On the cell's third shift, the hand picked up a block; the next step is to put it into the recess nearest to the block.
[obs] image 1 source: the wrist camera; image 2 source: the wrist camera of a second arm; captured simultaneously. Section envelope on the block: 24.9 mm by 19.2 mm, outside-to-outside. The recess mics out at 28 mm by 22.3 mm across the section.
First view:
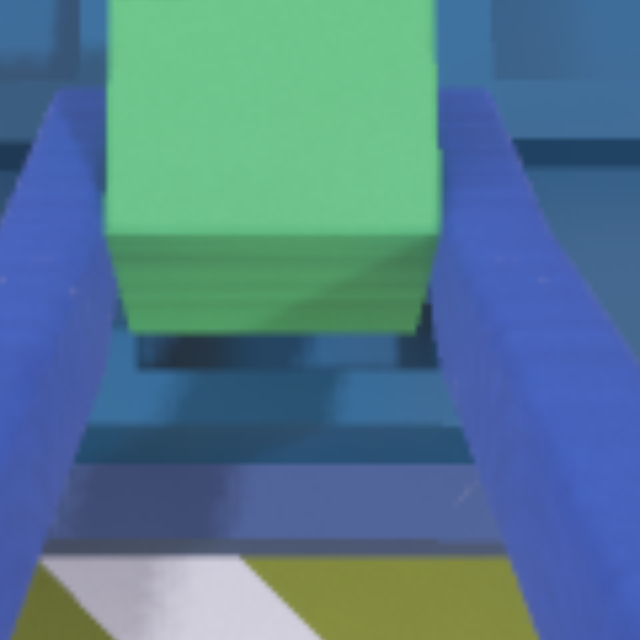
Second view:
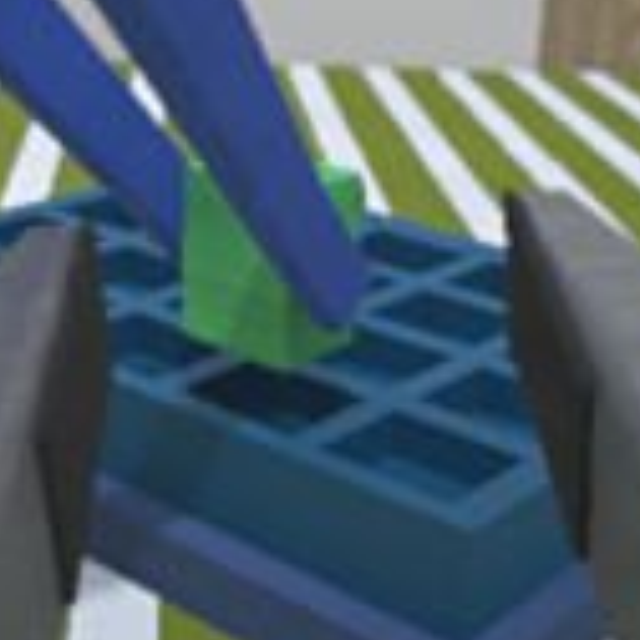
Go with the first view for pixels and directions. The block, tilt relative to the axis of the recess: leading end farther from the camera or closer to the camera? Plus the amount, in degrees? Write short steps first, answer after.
If it were straight, the block would be seen about 16° from end-on
It's seen about 16° from end-on
Its back end leans 16 - 16 = 0°
Answer: 0°
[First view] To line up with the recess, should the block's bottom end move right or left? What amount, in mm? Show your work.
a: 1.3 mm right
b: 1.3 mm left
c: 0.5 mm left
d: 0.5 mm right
Leading end at (272, 228), recess at (286, 252)
Gap along the axis ≈ 10.9 mm
Pushed straight in, it lands at (272, 260)
Its miss has a component of 13.6 px left
Scale that way ≈ 10.66 px/mm
Offset = 13.6 / 10.66 = 1.3 mm
Answer: a
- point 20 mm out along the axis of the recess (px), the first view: (287, 191)
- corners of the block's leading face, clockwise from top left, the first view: (139, 130), (405, 130), (410, 329), (135, 329)
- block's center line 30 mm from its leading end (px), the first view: (272, 120)
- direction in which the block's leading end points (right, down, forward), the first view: [0.03, 0.35, 0.94]
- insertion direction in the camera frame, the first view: [0.03, 0.35, 0.94]
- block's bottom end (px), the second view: (267, 338)
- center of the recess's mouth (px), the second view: (272, 394)
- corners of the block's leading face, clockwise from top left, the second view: (184, 334), (252, 309), (349, 343), (283, 371)
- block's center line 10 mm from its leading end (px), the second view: (269, 287)
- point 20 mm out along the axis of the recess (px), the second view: (277, 293)
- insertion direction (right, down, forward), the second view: [-0.05, 0.97, 0.26]
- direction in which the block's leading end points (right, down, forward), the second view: [-0.05, 0.97, 0.26]
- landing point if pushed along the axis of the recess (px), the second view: (264, 393)
